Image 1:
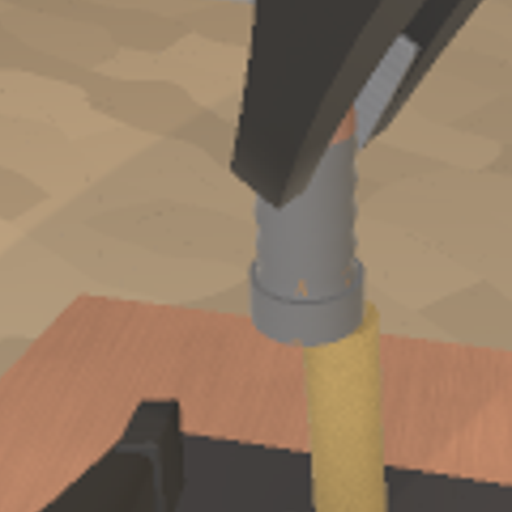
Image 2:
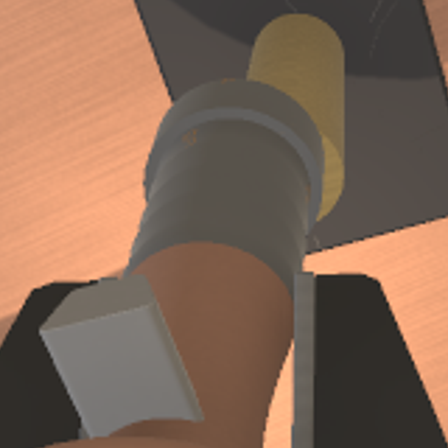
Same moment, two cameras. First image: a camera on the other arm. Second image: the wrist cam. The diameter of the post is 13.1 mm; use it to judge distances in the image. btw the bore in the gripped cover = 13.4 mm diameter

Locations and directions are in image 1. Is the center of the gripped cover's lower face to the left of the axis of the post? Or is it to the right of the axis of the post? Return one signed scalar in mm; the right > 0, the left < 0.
-5.3
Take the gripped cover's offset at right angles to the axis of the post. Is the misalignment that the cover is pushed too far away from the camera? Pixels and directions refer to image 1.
No
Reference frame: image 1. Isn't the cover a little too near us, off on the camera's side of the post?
Yes
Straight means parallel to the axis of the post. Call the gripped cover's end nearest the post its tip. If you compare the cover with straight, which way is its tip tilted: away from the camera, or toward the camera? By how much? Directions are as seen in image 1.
Away from the camera, 3.2 degrees
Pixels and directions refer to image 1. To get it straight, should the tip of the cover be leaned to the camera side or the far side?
Lean it 3.2° to the camera side.
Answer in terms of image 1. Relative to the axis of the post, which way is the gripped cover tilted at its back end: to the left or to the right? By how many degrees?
right, 2.7 degrees
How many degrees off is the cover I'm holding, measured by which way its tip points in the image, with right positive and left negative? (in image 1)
-2.7°
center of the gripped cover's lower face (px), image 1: (307, 313)
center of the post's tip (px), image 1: (339, 315)
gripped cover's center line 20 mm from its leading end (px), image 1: (305, 209)
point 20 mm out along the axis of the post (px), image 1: (333, 209)
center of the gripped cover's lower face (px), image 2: (240, 157)
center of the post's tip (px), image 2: (285, 175)
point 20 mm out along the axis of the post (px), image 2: (277, 248)
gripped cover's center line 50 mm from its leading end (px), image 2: (185, 422)
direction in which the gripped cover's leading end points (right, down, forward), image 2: [-0.05, -0.49, 0.87]
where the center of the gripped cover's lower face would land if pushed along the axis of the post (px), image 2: (241, 150)
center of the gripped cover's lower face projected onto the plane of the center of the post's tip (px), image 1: (308, 324)
